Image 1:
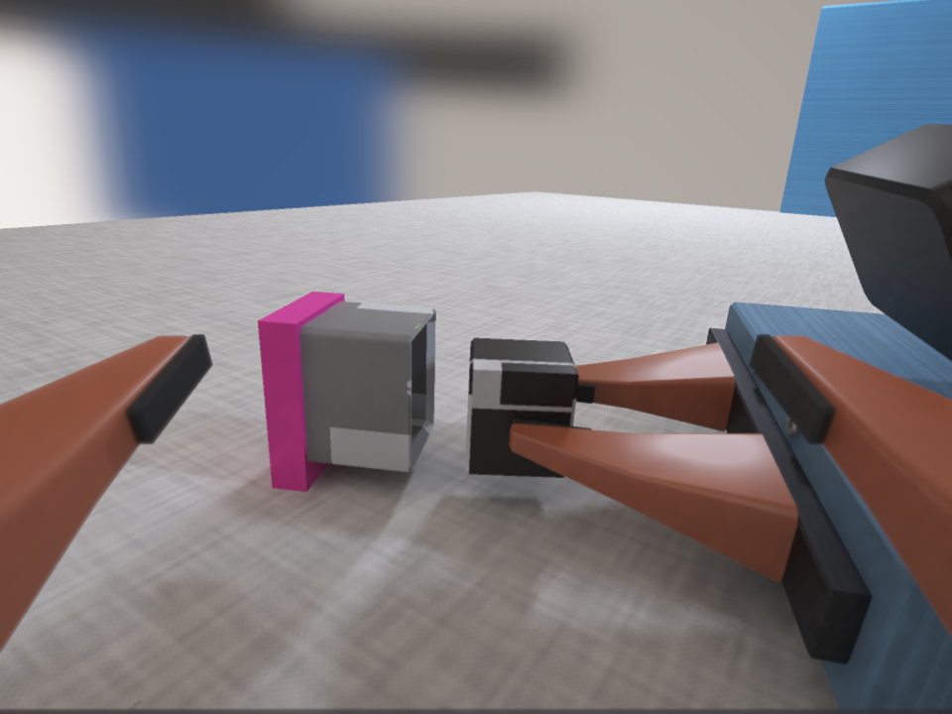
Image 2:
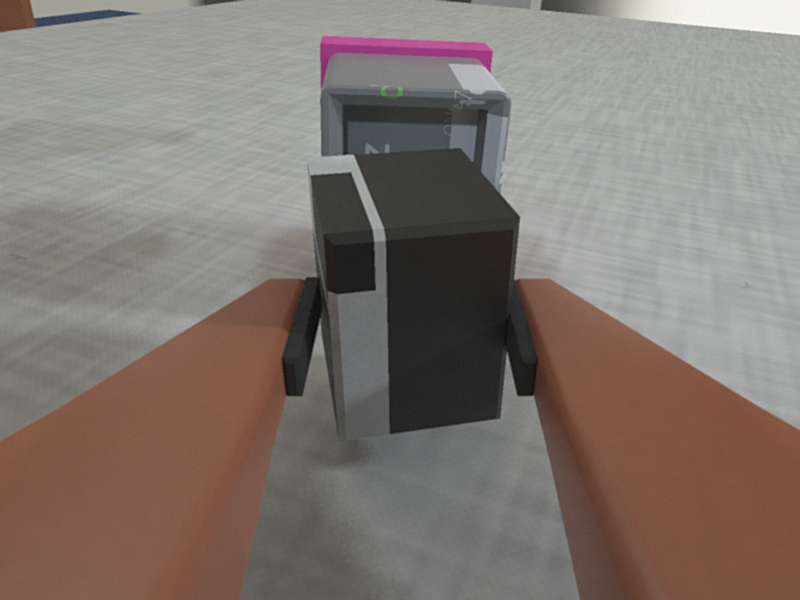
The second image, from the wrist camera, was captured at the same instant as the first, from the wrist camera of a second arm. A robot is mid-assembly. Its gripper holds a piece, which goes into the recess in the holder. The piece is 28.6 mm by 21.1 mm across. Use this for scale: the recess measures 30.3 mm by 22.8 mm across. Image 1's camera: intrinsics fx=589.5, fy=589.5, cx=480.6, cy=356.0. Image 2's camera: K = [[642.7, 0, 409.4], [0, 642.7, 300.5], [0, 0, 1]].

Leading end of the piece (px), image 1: (467, 403)
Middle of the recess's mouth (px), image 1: (424, 387)
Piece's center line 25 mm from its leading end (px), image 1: (564, 407)
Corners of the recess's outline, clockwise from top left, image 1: (434, 321), (432, 420), (413, 458), (413, 346)
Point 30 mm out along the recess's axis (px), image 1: (536, 397)
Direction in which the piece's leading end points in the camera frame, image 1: [-1.00, -0.04, -0.02]
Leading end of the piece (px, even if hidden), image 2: (385, 244)
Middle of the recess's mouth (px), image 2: (411, 203)
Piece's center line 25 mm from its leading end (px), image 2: (423, 338)
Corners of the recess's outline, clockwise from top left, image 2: (341, 107), (490, 112), (471, 284), (342, 282)
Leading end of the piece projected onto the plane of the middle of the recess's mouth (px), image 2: (383, 211)
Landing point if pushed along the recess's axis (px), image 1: (420, 399)

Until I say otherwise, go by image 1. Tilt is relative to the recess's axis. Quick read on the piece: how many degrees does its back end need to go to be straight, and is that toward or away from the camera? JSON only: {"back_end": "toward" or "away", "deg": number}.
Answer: {"back_end": "toward", "deg": 8}

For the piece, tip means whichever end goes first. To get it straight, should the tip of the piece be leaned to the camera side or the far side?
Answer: Lean it 8° to the far side.

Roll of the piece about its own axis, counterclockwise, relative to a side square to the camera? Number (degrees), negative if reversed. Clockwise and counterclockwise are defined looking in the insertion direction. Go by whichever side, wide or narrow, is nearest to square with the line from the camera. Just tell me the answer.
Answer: 27

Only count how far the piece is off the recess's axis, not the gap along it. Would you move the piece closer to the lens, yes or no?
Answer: No

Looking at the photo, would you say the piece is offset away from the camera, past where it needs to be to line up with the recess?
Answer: No

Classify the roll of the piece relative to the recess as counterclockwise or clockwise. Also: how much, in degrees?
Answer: Counterclockwise, 3°

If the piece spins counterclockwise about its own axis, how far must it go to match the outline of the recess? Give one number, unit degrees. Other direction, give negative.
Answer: -3

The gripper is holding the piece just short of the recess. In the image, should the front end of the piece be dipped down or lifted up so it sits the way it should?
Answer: up
